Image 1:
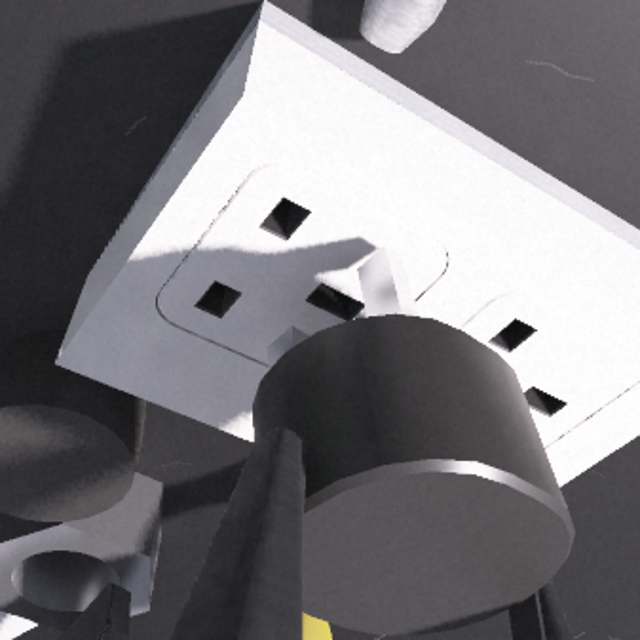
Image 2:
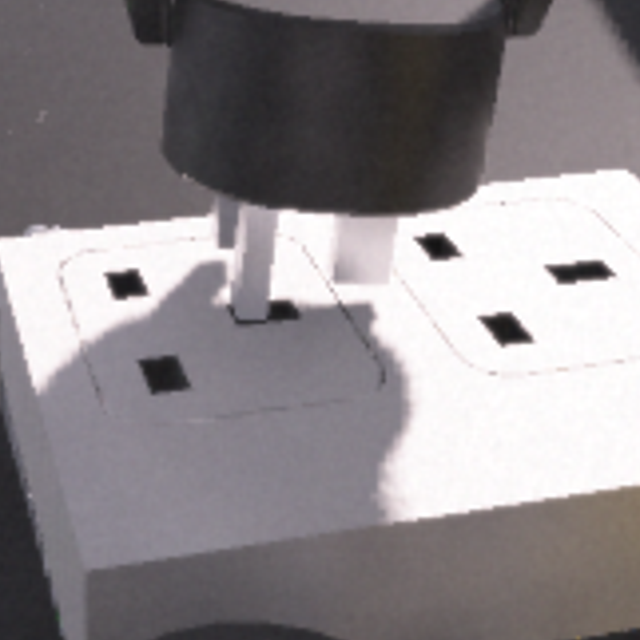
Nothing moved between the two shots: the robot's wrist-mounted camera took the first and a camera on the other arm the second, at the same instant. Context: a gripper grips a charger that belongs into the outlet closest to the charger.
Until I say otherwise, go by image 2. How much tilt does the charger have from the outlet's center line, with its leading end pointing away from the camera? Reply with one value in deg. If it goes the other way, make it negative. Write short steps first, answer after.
If it were straight, the charger would be seen about 58° from end-on
It's seen about 66° from end-on
Its tail end leans 66 - 58 = 8° away from the camera, so its leading end points toward the camera
So: -8
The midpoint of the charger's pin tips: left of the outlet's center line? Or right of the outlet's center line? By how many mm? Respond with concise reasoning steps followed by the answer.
Leading end at (304, 278), outlet at (211, 318)
Gap along the axis ≈ 3.3 mm
Pushed straight in, it lands at (302, 298)
Its miss has a component of 90.2 px right
Scale that way ≈ 7.26 px/mm
Offset = 90.2 / 7.26 = 12.4 mm
So: right, 12.4 mm
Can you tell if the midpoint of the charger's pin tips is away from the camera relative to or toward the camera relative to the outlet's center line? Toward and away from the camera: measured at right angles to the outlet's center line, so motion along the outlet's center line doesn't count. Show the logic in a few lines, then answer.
Image 2: leading end at (304, 278), outlet at (211, 318)
Image 1: leading end at (372, 325), outlet at (298, 284)
Let g be the gap along the axis, d the offset away from image 2's camera, and s the offset to the right in image 2
s ≈ 12.4 mm
In image 2 it looks 6.1 mm out along the axis: 0.83 g + 0.56 d - 0.02 s = 6.1
In image 1 it looks 5.8 mm out along the axis: 0.71 g - 0.48 d + 0.52 s = 5.8
Solving: g = 3.4 mm, d = 6.3 mm
So: away
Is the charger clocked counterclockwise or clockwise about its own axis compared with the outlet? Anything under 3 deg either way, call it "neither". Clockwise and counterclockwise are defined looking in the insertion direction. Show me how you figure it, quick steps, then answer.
Across its leading end, its midline runs from (222, 274) to (385, 282)
Matched to the outlet, that would run from (225, 280) to (381, 276)
So it's rolled about 10° clockwise
So: clockwise
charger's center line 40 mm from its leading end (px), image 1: (419, 547)
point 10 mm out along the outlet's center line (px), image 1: (295, 329)
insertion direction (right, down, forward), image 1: [0.01, -0.61, 0.79]
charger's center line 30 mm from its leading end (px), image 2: (330, 74)
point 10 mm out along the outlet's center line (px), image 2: (213, 255)
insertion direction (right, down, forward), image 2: [0.01, 0.91, 0.41]
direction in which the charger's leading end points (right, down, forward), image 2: [-0.07, 0.95, 0.30]
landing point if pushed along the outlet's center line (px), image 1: (372, 310)
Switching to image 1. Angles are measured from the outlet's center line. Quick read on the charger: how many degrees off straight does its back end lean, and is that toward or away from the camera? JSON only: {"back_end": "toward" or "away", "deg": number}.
{"back_end": "toward", "deg": 2}
